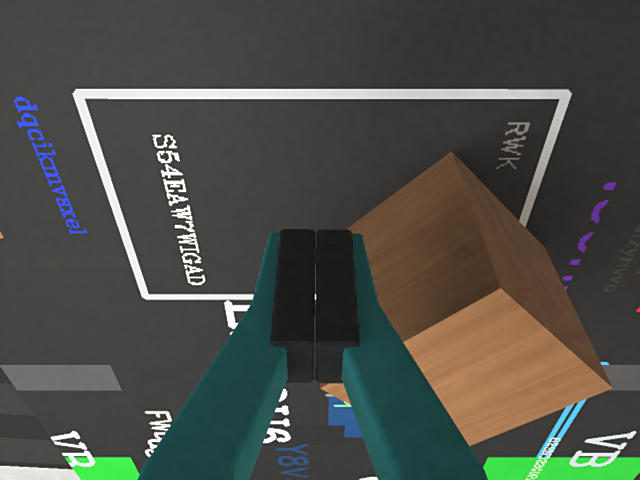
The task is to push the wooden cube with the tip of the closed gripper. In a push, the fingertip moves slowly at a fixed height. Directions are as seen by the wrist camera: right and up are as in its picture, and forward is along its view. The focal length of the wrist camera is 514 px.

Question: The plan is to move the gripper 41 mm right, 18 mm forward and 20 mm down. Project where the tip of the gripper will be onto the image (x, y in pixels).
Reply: (470, 322)

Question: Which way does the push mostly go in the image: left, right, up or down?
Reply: right

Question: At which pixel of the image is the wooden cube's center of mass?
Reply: (447, 309)

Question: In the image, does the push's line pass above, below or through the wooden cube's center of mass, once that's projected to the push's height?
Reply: Above it

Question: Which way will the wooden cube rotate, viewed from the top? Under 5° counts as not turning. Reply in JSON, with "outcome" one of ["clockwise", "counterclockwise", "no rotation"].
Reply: {"outcome": "clockwise"}

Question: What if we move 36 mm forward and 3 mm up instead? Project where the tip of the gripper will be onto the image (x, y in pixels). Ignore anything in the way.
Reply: (315, 238)

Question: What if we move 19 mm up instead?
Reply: (315, 166)
